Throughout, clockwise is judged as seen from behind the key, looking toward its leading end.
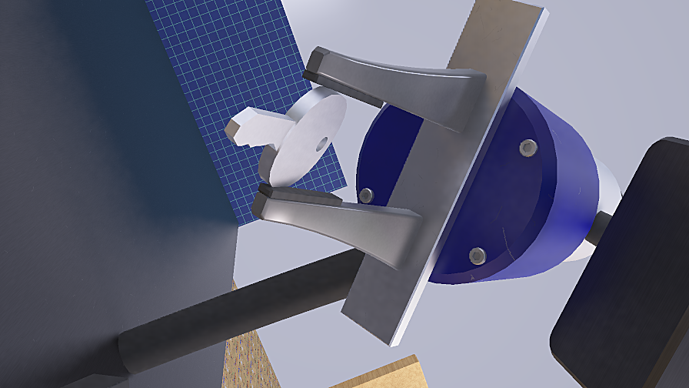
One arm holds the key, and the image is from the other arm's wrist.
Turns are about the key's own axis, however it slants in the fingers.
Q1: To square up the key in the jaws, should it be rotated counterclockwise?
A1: no

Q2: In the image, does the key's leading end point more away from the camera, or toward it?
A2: toward
